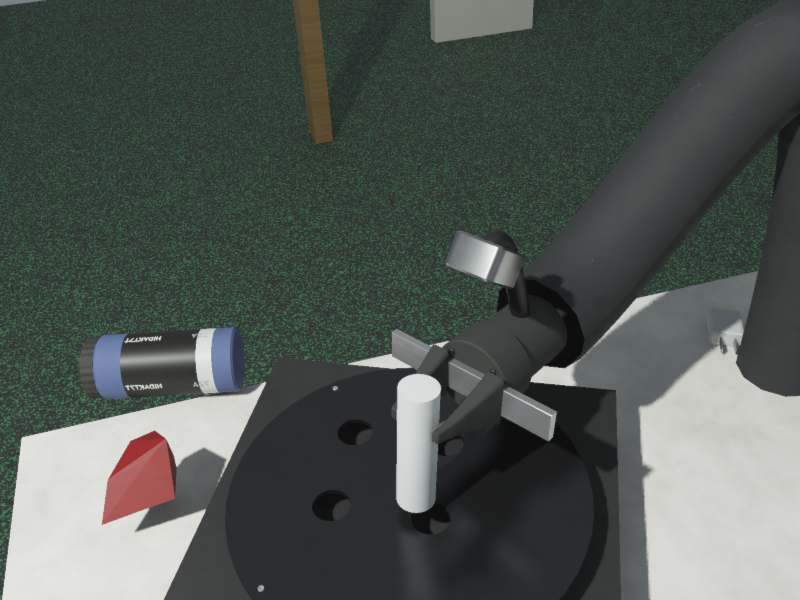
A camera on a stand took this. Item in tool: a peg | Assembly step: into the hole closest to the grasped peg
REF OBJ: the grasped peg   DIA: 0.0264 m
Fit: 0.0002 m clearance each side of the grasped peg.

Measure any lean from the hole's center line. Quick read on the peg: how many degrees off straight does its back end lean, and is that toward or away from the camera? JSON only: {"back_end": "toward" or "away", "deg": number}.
{"back_end": "away", "deg": 3}

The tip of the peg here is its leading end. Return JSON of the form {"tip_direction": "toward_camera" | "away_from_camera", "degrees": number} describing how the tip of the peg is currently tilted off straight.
{"tip_direction": "toward_camera", "degrees": 3}

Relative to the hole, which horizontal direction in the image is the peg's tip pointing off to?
Left

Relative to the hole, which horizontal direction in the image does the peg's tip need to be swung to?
Right

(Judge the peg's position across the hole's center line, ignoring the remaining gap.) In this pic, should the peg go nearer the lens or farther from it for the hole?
Nearer

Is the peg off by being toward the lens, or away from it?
Away from the lens, 9 mm.

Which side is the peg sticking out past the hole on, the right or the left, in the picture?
left

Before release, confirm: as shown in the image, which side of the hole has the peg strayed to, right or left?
Left

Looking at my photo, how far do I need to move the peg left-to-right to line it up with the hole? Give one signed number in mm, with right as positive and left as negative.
+9 mm
